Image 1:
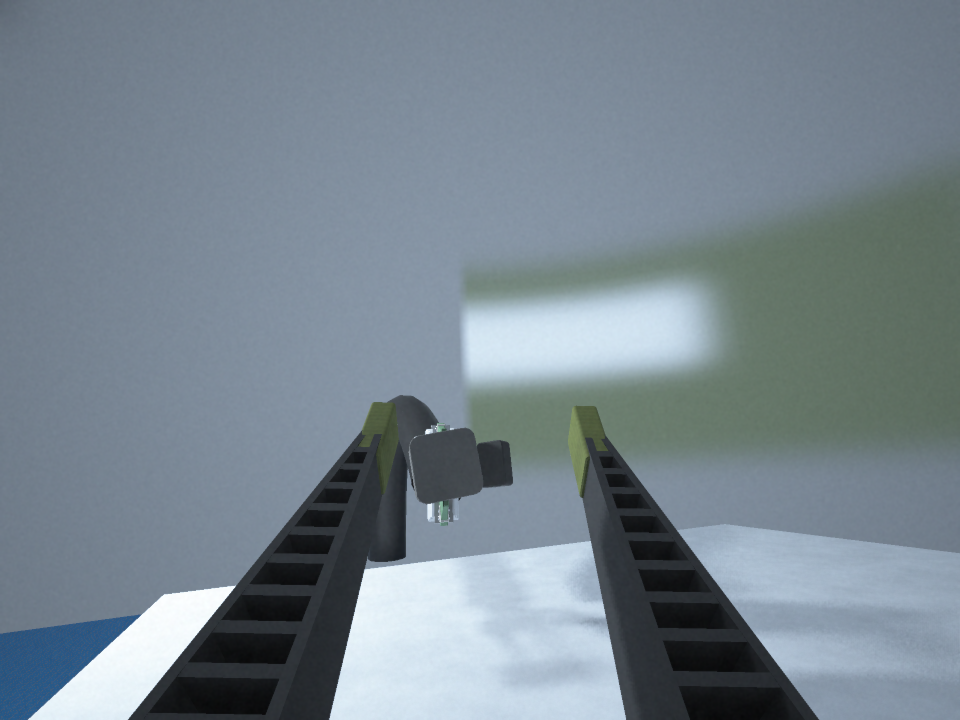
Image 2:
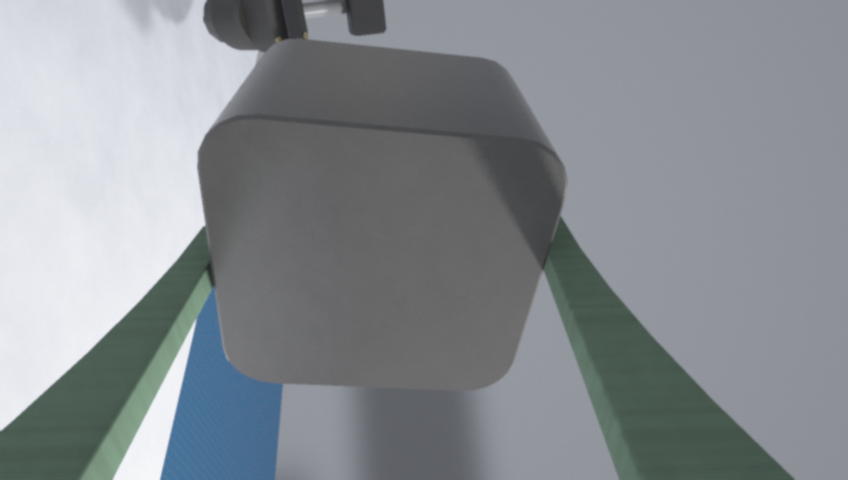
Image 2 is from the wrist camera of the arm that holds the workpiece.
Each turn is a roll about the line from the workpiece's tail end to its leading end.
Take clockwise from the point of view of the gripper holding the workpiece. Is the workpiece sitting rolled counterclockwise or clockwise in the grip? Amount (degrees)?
Clockwise, 8 degrees

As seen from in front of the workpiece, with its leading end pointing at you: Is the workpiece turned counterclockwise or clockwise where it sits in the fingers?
Counterclockwise

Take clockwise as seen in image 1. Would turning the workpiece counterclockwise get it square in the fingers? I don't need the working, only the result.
No
